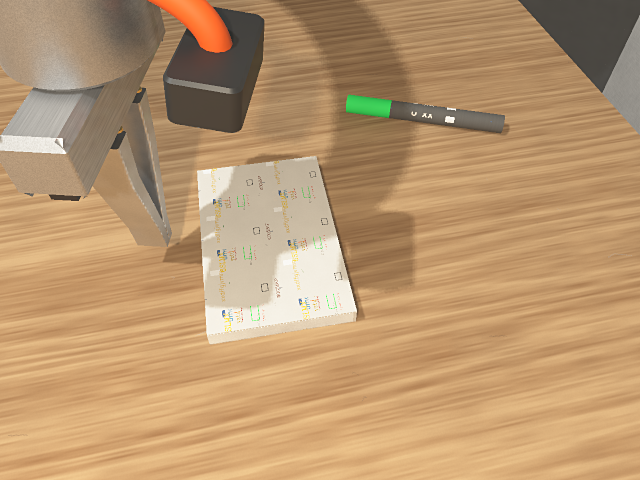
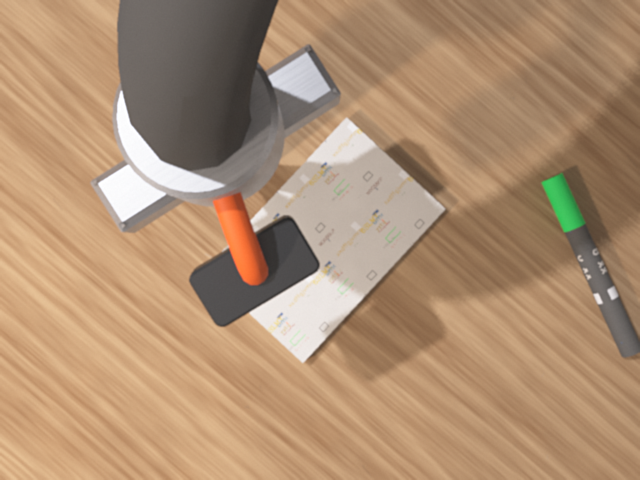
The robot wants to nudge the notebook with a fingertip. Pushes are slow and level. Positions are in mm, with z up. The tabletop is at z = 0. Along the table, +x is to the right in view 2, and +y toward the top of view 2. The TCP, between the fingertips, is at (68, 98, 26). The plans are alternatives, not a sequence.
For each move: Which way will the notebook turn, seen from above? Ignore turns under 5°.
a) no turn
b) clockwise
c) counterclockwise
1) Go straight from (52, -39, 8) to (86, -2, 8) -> a
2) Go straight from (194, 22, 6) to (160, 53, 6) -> c
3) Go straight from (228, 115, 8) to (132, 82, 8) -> c
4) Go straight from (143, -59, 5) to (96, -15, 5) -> b
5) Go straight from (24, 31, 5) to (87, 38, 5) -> c
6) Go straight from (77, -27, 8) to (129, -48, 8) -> c
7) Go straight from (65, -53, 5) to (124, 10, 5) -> c
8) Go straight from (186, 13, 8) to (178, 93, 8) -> c
